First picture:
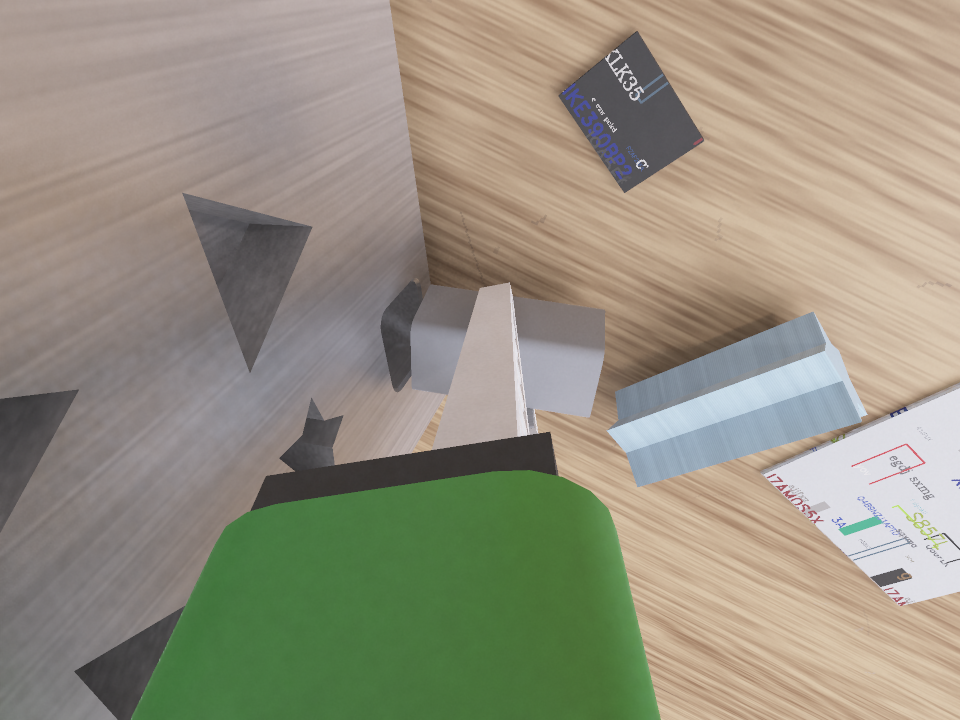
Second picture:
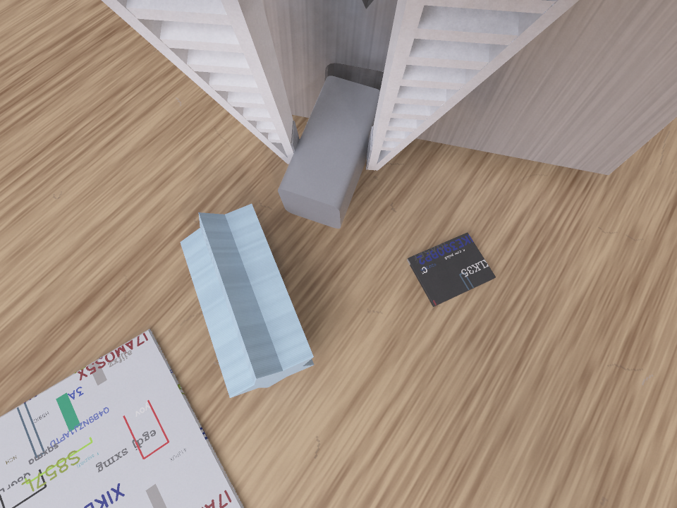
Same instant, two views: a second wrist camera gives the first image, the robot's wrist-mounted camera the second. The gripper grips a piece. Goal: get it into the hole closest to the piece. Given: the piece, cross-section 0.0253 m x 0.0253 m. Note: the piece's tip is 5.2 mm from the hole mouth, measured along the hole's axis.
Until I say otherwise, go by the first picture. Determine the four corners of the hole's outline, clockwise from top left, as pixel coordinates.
[417, 276], [429, 347], [395, 394], [380, 318]
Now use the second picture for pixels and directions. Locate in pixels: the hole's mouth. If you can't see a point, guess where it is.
[356, 93]
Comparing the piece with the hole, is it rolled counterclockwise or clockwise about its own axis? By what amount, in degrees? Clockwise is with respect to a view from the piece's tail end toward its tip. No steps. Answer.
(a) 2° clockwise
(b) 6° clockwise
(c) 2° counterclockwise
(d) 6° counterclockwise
c
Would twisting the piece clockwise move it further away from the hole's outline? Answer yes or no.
No
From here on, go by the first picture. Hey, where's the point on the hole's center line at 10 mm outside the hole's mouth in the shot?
[437, 337]
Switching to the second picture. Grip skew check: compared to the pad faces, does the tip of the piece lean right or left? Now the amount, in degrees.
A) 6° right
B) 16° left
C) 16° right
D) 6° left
C
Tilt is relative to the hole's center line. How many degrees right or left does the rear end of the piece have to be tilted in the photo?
8° right.
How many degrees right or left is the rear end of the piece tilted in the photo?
8° left.
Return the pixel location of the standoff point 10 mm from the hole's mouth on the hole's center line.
[352, 110]
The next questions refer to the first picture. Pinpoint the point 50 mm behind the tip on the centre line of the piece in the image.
[585, 361]
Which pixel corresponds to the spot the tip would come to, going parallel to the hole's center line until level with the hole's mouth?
[406, 334]
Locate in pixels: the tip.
[422, 336]
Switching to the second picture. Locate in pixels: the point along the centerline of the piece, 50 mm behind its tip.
[313, 202]
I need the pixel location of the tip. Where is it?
[354, 101]
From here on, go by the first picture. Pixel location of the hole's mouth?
[407, 334]
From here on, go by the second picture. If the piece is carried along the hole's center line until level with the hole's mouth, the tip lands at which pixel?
[356, 93]
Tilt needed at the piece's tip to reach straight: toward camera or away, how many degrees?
Away, 9°
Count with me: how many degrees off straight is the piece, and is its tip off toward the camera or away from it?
9 degrees, toward the camera.
